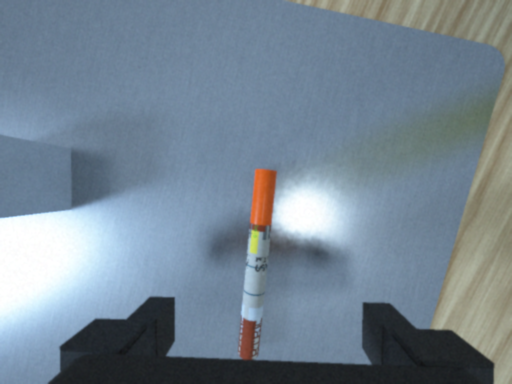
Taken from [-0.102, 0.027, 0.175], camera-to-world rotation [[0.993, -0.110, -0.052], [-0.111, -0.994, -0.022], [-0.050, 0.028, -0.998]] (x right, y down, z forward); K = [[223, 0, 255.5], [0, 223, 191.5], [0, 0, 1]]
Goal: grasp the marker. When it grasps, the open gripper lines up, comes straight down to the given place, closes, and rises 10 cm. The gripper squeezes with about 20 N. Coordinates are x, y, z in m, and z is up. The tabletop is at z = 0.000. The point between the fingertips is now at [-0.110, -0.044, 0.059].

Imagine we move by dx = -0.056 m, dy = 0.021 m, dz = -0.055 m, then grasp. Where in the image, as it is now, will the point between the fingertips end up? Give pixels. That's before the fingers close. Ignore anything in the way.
[192, 258]

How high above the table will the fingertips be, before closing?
0.004 m

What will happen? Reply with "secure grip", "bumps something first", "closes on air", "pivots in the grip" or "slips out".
bumps something first

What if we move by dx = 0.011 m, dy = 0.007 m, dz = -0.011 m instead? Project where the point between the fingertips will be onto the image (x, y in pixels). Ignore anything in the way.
[285, 296]

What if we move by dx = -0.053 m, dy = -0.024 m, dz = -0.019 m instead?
[186, 348]

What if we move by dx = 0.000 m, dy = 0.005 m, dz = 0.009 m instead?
[265, 322]

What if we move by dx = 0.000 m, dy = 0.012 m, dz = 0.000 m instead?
[264, 299]

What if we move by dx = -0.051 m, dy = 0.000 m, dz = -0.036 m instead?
[194, 296]

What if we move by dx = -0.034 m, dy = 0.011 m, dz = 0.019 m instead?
[189, 328]

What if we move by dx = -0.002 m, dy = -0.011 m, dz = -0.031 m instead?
[266, 309]
